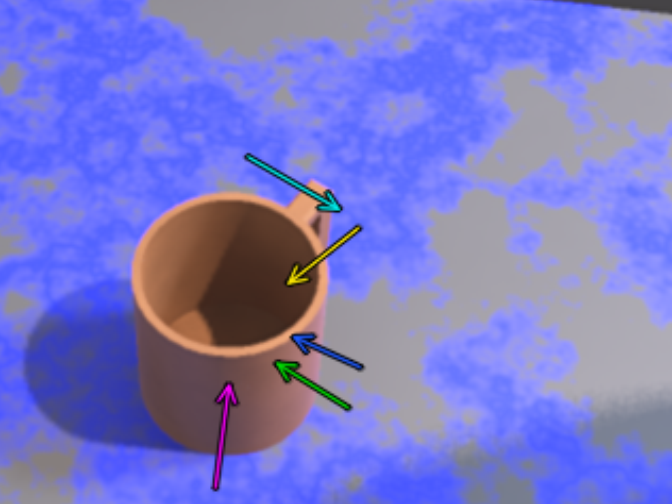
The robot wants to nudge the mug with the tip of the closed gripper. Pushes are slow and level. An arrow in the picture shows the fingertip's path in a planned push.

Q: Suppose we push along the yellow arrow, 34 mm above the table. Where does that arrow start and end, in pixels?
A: From [358, 228] to [289, 282]

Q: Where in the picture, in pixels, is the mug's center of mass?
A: [237, 325]

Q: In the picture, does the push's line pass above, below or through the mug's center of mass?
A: Through it

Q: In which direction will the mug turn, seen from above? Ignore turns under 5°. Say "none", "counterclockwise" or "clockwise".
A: none
